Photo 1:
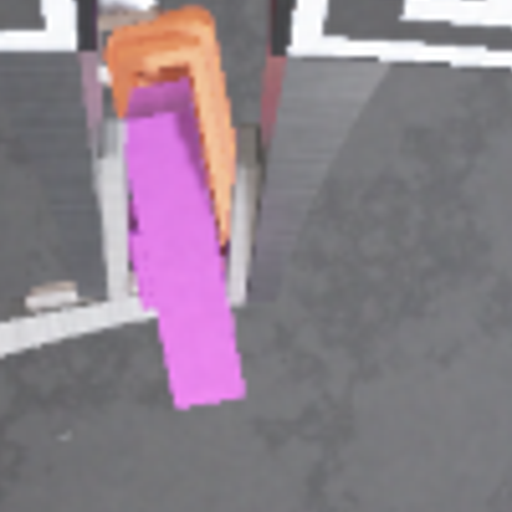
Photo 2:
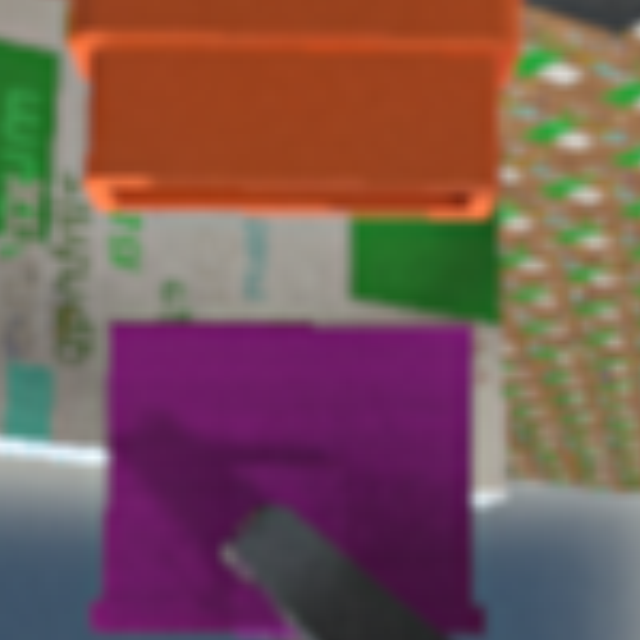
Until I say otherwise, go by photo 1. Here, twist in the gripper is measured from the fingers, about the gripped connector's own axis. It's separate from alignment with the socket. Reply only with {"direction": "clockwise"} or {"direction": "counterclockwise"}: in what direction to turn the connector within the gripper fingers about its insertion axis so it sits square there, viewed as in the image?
{"direction": "clockwise"}
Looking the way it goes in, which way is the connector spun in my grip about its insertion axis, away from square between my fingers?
Counterclockwise
